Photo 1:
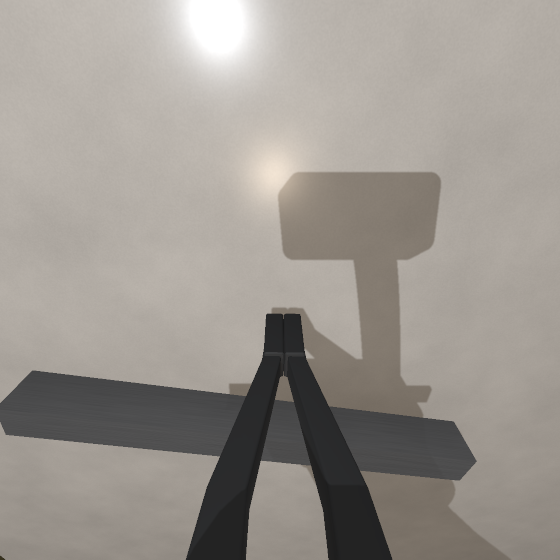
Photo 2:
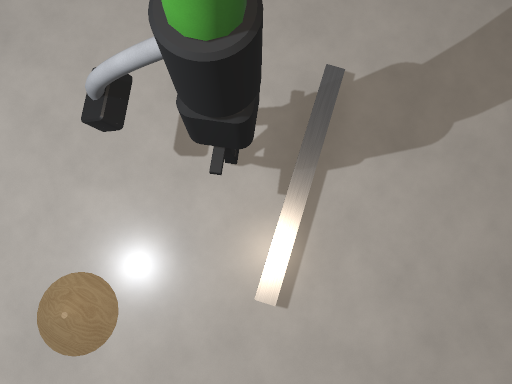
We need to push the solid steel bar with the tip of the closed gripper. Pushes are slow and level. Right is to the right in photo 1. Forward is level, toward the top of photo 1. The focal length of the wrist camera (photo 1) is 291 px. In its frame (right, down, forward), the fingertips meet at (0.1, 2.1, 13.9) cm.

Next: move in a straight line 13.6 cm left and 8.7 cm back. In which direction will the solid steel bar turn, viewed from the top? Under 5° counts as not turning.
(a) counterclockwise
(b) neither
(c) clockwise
a
